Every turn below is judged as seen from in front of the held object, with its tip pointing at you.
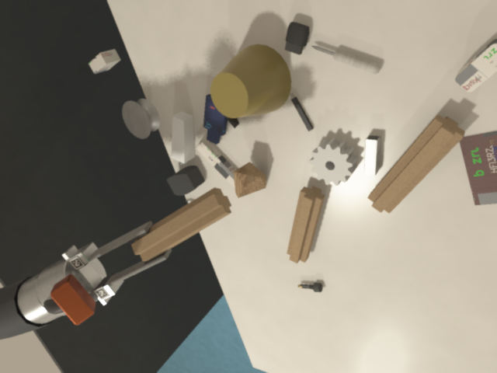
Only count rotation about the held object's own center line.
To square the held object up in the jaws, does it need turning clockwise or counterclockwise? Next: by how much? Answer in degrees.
31 degrees counterclockwise

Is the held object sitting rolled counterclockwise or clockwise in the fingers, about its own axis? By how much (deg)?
31 degrees clockwise
